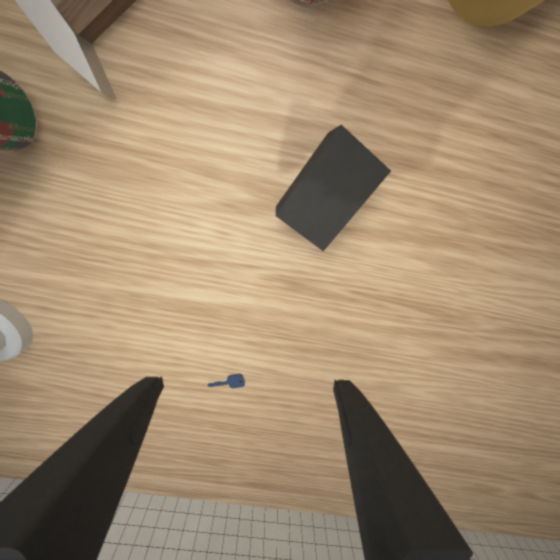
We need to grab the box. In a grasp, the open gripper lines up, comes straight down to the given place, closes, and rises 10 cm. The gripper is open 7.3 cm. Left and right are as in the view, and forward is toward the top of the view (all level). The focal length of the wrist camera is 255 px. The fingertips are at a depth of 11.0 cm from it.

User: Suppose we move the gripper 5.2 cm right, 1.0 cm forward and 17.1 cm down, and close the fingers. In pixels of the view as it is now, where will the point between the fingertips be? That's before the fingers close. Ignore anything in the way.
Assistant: (316, 244)

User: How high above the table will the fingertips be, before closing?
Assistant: 3.2 cm

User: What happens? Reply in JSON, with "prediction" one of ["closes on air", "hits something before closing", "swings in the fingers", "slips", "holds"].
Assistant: {"prediction": "slips"}

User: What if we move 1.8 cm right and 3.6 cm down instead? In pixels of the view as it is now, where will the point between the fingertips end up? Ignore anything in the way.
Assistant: (288, 332)

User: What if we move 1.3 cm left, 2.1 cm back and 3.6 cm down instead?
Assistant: (234, 362)
